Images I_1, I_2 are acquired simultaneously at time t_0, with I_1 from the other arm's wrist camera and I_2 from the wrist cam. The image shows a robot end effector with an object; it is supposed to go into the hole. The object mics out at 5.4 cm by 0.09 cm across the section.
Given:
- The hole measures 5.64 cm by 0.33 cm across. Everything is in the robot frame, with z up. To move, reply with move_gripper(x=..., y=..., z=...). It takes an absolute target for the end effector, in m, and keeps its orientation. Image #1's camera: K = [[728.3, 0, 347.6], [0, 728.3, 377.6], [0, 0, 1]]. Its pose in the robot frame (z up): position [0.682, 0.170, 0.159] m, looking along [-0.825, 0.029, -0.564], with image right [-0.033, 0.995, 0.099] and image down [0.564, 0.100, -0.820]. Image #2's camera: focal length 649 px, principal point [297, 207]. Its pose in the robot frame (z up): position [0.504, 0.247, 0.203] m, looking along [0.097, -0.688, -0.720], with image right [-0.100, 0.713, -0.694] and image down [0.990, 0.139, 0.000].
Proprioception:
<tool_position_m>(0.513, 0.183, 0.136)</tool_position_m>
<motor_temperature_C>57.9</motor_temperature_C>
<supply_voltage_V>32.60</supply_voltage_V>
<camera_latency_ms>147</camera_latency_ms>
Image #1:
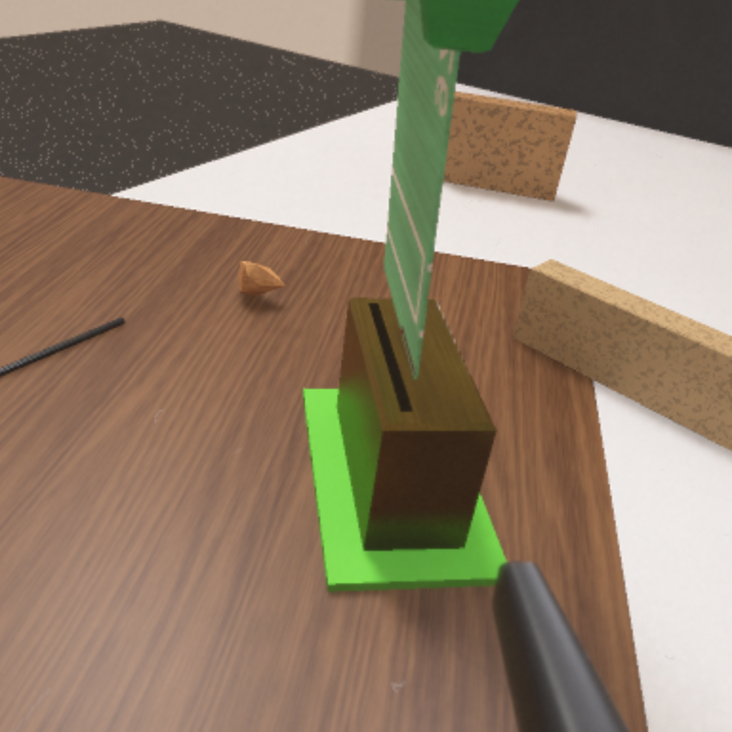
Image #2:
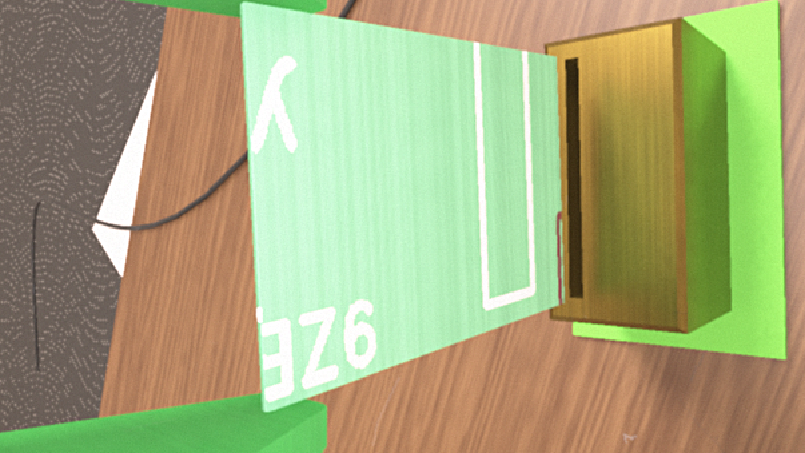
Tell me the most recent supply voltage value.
32.60 V

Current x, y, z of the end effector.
(0.513, 0.183, 0.136)

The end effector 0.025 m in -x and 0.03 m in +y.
move_gripper(x=0.488, y=0.213, z=0.136)
